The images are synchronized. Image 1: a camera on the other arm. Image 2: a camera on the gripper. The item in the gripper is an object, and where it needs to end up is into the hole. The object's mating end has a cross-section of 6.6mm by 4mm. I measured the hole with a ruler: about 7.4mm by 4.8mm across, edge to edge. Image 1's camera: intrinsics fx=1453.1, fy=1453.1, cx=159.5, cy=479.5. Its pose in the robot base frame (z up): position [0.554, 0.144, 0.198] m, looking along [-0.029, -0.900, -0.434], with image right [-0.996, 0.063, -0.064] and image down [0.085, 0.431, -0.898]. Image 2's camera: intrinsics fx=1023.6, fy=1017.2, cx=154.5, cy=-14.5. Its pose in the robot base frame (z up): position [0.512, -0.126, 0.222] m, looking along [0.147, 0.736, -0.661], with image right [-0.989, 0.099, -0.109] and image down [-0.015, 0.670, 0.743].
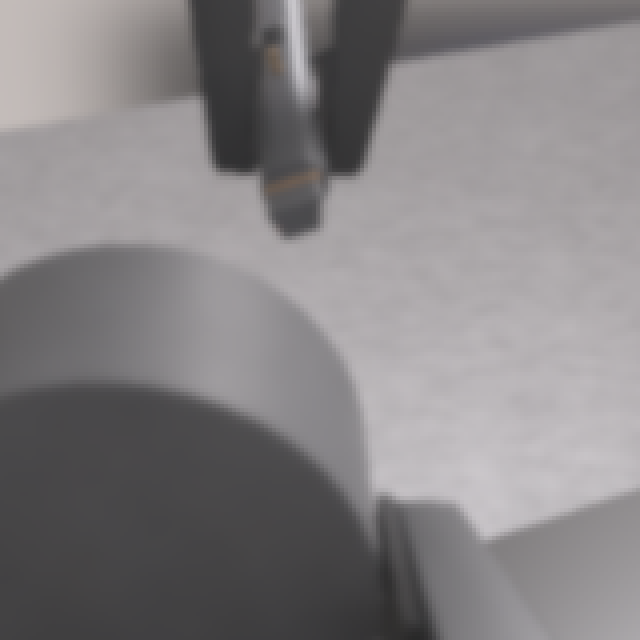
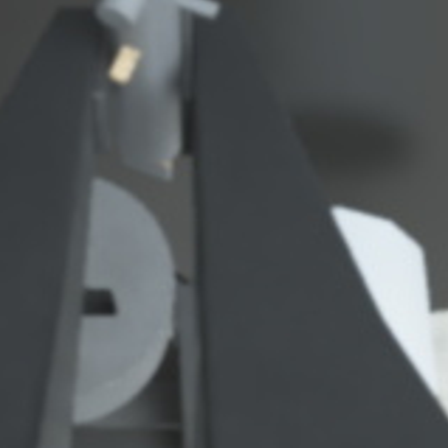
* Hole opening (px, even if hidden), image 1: (212, 417)
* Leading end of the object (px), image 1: (298, 221)
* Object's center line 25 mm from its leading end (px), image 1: (288, 128)
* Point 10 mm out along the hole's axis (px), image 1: (216, 356)
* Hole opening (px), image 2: (95, 302)
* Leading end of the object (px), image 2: (150, 158)
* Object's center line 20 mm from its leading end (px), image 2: (147, 95)
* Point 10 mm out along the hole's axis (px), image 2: (93, 284)
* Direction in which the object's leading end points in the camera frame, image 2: [0.02, 0.50, 0.86]
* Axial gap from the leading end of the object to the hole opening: 49.5 mm
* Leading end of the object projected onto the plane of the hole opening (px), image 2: (147, 275)
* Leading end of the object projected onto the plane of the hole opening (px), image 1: (309, 468)

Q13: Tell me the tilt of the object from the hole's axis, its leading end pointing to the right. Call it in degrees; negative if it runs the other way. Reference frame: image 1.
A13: +2

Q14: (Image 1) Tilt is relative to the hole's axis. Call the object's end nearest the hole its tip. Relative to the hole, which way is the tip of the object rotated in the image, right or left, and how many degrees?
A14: Right, 2 degrees

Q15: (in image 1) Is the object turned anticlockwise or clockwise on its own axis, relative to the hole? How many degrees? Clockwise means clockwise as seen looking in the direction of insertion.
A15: 21° clockwise

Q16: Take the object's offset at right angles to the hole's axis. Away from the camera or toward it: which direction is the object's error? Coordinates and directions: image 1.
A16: Away from the camera.

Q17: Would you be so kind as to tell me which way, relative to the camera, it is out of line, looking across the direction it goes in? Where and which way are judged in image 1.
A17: Away from the camera

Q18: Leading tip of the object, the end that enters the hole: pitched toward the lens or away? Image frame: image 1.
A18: Away
